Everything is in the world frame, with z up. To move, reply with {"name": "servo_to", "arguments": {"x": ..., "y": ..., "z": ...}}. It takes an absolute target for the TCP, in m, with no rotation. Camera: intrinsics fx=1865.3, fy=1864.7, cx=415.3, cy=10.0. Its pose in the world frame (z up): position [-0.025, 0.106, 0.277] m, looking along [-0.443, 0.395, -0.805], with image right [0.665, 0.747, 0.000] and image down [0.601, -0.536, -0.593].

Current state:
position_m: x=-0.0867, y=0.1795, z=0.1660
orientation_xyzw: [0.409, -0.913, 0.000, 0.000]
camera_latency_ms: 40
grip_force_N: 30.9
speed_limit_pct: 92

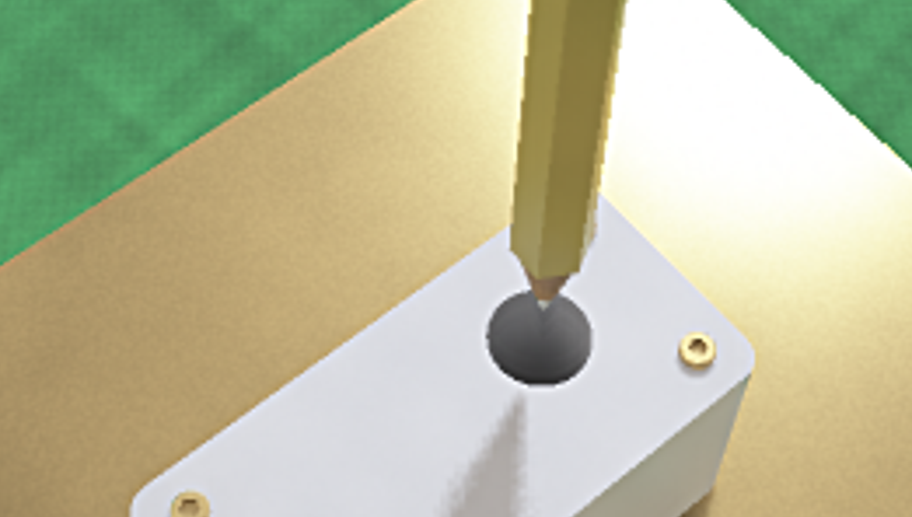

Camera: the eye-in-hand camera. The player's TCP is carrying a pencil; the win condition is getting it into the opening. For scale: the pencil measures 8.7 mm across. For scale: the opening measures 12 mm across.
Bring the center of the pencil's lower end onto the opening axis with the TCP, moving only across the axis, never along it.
{"name": "servo_to", "arguments": {"x": -0.0867, "y": 0.1795, "z": 0.1660}}
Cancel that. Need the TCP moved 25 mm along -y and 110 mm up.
{"name": "servo_to", "arguments": {"x": -0.0867, "y": 0.1545, "z": 0.2760}}
